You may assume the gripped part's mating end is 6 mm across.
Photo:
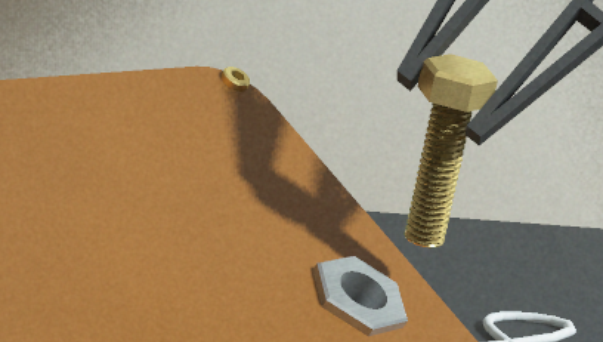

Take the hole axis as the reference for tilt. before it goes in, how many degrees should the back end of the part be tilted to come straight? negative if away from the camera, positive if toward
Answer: +5°
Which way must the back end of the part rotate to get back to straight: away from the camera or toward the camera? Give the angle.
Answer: Toward the camera, 5°
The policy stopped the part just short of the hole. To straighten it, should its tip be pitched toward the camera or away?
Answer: Its tip should be pitched away from the camera.
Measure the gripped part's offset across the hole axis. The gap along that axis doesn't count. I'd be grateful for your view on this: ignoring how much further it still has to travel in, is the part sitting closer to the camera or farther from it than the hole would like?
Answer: farther
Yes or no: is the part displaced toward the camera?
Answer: No
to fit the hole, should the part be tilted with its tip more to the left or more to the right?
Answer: left
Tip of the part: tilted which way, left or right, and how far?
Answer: 20° to the right
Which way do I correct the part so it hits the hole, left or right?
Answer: left
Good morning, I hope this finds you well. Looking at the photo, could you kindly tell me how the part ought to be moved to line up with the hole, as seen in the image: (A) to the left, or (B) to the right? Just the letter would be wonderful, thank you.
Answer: A
